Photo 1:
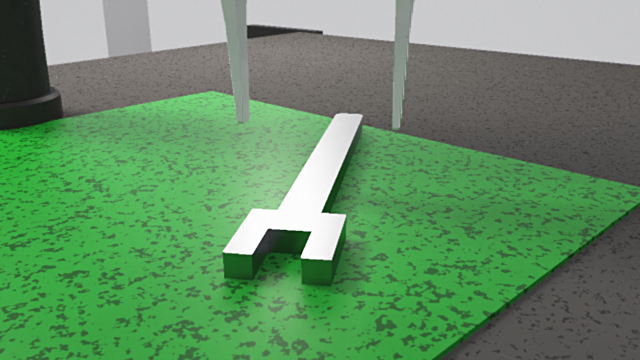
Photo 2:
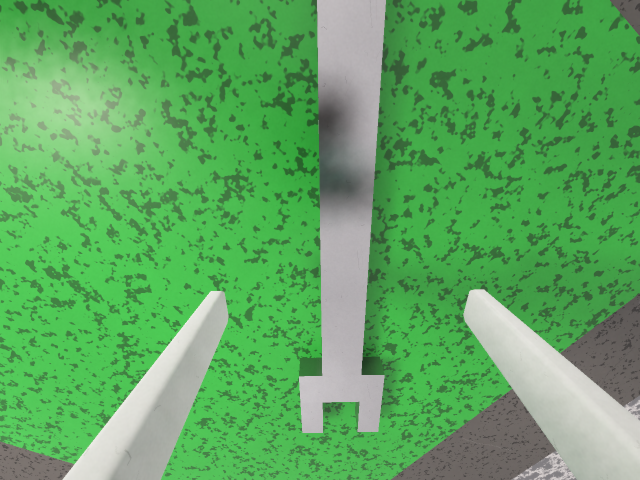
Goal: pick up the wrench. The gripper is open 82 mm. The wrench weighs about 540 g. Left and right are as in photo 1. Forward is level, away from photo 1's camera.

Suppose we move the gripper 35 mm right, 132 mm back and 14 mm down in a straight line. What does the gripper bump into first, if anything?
Nothing
